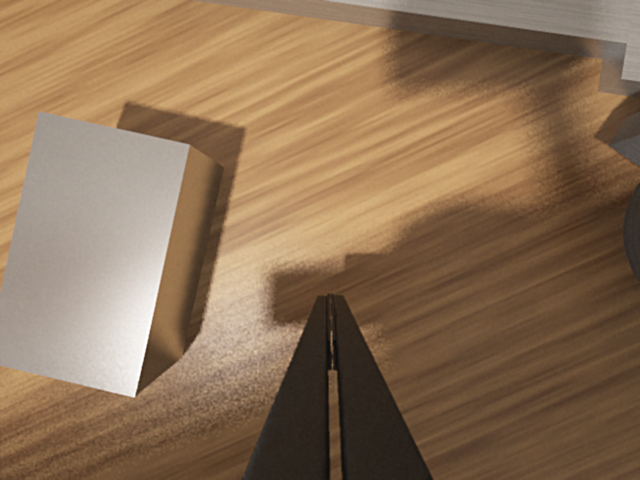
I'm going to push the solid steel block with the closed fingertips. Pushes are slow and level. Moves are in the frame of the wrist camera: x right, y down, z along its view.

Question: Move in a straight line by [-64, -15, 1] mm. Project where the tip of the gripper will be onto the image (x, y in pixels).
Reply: [134, 260]

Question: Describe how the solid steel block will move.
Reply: It slides along with almost no turn.
